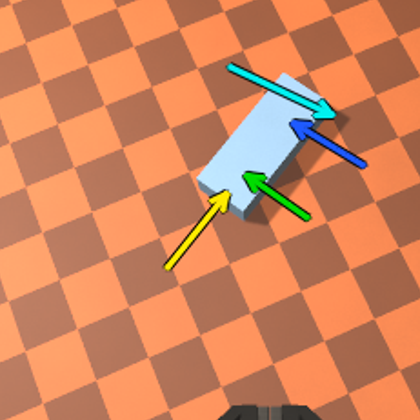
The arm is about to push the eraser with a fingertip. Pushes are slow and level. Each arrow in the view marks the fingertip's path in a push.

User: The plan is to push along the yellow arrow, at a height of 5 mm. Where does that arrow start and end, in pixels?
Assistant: From (167, 267) to (226, 194)

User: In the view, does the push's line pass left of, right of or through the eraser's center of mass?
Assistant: Through it

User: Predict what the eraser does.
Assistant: It slides along with almost no turn.
